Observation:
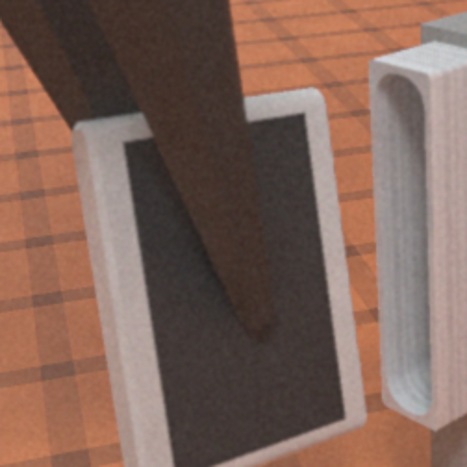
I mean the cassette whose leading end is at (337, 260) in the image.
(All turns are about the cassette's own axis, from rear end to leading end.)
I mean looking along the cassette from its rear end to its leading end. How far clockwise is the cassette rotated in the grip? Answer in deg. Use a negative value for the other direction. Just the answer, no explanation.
-13.9
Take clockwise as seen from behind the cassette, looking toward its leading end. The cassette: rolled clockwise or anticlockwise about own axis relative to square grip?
Anticlockwise
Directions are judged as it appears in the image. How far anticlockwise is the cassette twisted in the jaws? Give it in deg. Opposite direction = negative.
13.9
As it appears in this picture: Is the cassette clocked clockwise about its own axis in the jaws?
No
